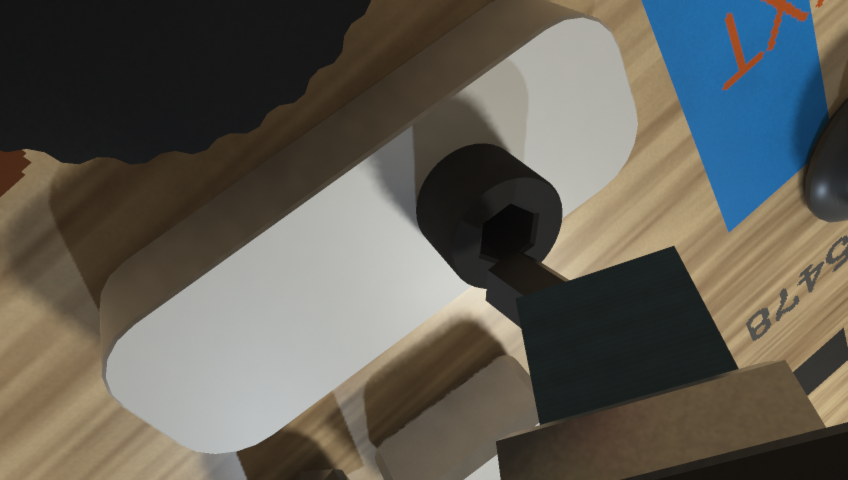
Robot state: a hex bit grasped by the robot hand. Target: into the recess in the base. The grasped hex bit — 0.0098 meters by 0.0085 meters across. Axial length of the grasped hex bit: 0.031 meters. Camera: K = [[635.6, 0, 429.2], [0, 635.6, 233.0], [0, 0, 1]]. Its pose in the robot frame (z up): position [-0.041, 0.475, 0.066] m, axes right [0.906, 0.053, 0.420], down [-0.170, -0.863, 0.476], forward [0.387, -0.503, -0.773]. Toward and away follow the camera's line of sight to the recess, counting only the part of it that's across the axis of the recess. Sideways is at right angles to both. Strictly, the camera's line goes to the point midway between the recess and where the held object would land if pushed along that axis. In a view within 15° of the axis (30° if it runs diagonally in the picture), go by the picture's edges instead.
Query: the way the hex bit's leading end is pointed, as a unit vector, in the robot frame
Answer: [-0.07, -0.12, -0.99]
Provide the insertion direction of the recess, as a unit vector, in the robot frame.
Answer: [0.00, 0.00, -1.00]
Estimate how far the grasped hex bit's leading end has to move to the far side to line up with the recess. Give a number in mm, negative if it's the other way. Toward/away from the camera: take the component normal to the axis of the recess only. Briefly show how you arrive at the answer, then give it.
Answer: Leading end at [508, 277], recess at [509, 235]
Gap along the axis ≈ 6.6 mm
Pushed straight in, it lands at [486, 255]
Its miss has a component of 2.3 px to the near side
Scale that way ≈ 4.64 px/mm
Offset = 2.3 / 4.64 = 0.5 mm
So: 0.5
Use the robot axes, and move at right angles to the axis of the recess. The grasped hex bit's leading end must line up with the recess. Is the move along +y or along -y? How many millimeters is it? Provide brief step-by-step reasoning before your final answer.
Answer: Move toward the bottom of the picture ≈ -4.7 mm, along [-0.73, -0.68, 0.00]
Move to the far side ≈ 0.5 mm, along [0.68, -0.73, 0.00]
y: -4.7 × -0.68 + 0.5 × -0.73 = 2.8 mm
So: 2.8 mm +y
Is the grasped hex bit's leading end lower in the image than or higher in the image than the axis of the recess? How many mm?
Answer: 4.7 mm lower
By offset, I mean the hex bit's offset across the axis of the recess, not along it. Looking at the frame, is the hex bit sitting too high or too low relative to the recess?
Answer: Too low
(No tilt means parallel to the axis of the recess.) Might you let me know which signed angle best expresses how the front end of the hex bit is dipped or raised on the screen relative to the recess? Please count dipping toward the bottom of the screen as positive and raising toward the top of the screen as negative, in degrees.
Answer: +8°
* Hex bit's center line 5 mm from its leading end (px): [529, 292]
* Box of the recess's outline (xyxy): [482, 206, 535, 262]
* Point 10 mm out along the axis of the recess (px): [545, 268]
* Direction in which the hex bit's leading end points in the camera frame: [-0.49, -0.36, 0.80]
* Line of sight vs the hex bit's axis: 45°
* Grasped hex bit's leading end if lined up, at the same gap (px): [532, 256]
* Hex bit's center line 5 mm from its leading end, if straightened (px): [526, 296]
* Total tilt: 8°
